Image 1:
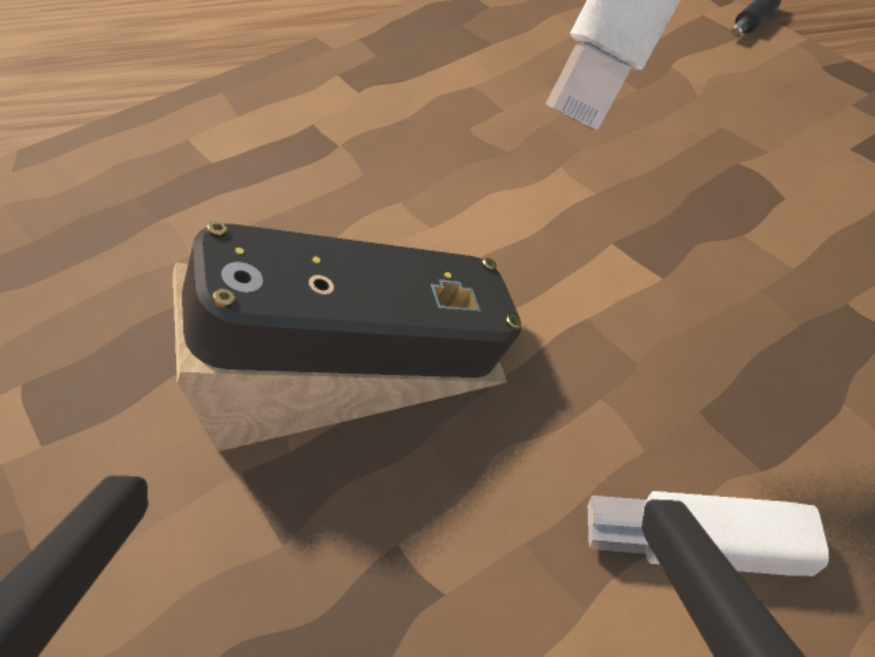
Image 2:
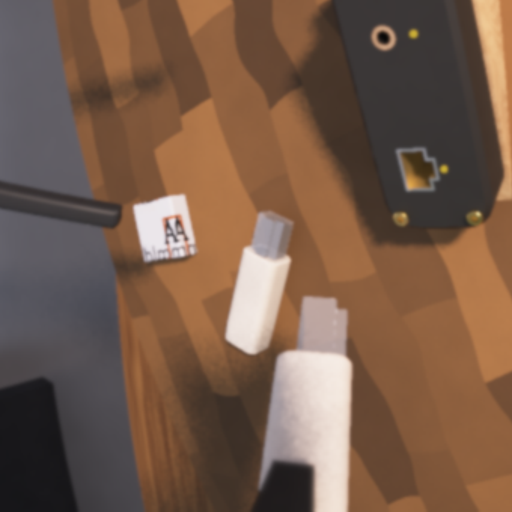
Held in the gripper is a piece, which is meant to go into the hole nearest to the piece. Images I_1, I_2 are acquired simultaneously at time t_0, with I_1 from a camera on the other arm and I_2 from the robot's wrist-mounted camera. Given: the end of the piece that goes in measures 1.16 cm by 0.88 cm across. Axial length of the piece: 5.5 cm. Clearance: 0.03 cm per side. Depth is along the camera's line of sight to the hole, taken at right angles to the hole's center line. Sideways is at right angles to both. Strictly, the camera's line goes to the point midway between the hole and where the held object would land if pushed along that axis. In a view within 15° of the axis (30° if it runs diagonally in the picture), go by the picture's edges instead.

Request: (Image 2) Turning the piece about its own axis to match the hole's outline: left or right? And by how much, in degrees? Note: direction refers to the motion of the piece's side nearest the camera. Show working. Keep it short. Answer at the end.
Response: Across its tip, its midline runs from (298, 313) to (341, 316)
Matched to the hole, that would run from (299, 317) to (340, 311)
So it's rolled about 19° right
Answer: Left, 19°
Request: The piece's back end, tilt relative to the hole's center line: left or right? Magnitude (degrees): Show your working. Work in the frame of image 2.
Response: Tip at (320, 315)
30 mm back along its center line: (308, 443)
If it were straight, that would be at (244, 423)
The difference has a component of 63.9 px right
At about 5.89 px/mm, that's 63.9 / 5.89 = 10.8 mm
Its back end leans asin(10.8 / 30) = 21° that way, so its tip points left
Answer: Right, 21°
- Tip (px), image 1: (570, 117)
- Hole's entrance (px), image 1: (455, 297)
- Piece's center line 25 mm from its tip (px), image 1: (628, 7)
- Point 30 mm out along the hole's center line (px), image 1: (505, 219)
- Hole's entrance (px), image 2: (415, 170)
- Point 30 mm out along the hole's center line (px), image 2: (376, 229)
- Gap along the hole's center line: 61.3 mm
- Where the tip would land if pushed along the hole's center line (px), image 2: (415, 170)
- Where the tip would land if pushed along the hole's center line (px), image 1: (456, 298)
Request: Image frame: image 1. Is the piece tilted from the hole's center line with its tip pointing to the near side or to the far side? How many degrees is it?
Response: Near side, 21°
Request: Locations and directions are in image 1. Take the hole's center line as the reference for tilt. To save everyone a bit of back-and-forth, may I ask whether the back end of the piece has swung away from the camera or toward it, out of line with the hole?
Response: Away
